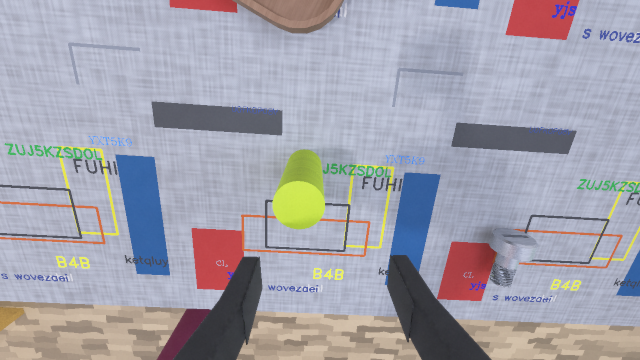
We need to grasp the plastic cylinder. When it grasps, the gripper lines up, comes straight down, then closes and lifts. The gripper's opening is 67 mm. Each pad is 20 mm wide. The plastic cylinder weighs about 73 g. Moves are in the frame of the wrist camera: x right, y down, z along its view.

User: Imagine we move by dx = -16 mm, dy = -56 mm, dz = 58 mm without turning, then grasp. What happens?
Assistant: It's held firmly, and lifts cleanly.

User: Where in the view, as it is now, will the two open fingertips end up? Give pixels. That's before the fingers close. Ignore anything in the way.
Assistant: [256, 169] and [346, 169]

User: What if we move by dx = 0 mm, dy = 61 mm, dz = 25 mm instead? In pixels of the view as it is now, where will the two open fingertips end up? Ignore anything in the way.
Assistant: [270, 358] and [378, 356]

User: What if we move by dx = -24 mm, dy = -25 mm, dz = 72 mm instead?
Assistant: [250, 208] and [334, 208]

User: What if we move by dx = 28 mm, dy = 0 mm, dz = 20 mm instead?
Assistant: [315, 260] and [425, 259]

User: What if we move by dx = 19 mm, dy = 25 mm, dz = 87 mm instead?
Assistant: [306, 265] and [384, 264]

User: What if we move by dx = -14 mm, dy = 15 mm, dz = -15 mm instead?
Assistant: [224, 314] and [367, 313]

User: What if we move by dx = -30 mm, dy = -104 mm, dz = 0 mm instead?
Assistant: [203, 74] and [331, 74]

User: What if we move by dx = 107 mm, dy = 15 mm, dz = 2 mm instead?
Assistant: [463, 298] and [587, 297]

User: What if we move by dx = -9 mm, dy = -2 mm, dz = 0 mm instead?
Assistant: [243, 267] and [371, 266]
